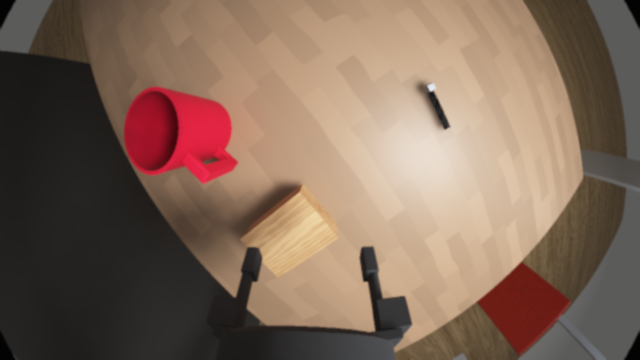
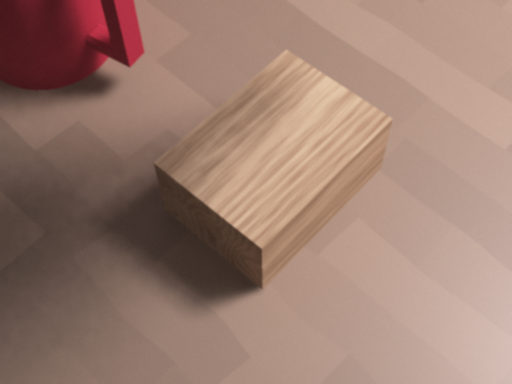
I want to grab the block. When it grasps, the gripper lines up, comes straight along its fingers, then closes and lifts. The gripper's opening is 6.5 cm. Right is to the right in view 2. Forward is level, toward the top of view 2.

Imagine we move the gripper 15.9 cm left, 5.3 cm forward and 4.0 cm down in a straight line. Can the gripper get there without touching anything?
No
